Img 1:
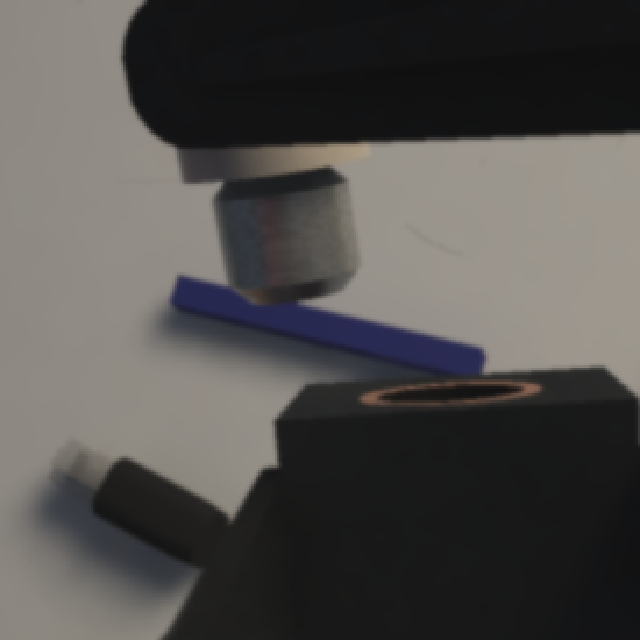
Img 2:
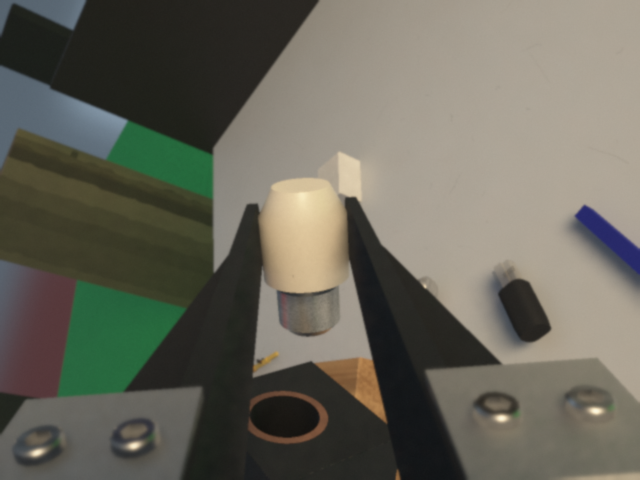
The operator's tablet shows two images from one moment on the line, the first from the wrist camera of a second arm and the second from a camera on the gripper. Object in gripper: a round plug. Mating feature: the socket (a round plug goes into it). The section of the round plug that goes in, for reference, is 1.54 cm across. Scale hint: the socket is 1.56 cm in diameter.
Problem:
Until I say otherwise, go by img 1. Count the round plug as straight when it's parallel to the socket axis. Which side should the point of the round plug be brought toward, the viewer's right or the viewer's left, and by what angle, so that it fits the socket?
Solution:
The viewer's left, 4.8°
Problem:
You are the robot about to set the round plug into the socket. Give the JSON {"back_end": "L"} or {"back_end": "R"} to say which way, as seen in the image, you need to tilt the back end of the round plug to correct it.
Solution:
{"back_end": "R"}
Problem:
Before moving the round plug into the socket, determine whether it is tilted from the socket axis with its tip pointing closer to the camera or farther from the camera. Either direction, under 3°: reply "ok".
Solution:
Farther
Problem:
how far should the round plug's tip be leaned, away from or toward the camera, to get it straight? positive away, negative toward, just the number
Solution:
-6.2°
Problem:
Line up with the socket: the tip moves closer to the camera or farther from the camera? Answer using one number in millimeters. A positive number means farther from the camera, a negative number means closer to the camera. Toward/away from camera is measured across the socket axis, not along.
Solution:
-18
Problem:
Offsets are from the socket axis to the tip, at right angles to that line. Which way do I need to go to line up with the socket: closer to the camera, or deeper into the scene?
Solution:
Closer to the camera.
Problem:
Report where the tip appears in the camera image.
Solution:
[298, 294]
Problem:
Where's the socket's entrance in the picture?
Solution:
[450, 393]
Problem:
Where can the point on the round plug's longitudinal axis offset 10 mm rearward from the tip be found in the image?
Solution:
[283, 205]
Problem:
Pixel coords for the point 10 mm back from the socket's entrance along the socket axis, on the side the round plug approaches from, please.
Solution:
[444, 295]
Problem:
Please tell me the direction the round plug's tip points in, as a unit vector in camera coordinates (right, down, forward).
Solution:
[0.13, 0.93, 0.35]
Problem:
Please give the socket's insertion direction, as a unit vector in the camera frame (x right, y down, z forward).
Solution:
[0.06, 0.97, 0.24]
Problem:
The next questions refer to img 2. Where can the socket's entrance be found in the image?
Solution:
[284, 415]
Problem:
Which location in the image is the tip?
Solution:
[310, 326]
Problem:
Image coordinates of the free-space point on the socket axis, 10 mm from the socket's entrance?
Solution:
[287, 376]
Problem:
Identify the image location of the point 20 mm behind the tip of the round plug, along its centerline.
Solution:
[305, 252]
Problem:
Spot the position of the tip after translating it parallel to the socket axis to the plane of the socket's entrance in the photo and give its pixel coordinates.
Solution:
[307, 362]
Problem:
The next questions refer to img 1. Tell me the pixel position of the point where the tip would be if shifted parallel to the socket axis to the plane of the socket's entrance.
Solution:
[306, 385]
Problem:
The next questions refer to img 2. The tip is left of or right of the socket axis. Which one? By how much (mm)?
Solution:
4 mm right
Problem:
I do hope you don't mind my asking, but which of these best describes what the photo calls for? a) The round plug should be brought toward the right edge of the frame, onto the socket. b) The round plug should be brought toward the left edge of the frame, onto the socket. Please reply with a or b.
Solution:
b
